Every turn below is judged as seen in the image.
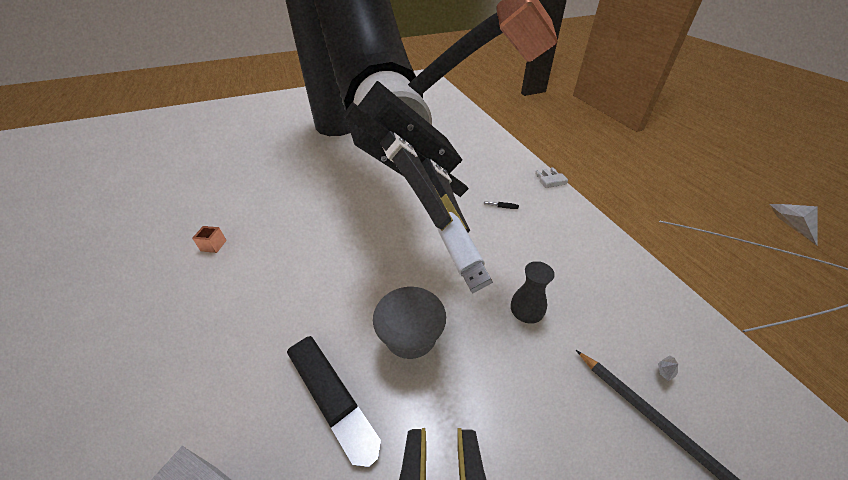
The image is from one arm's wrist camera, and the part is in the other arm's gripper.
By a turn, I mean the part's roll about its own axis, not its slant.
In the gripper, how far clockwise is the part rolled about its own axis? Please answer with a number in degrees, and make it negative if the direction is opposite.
21
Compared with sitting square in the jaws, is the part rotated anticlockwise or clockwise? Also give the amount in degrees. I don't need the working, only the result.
clockwise, 21°
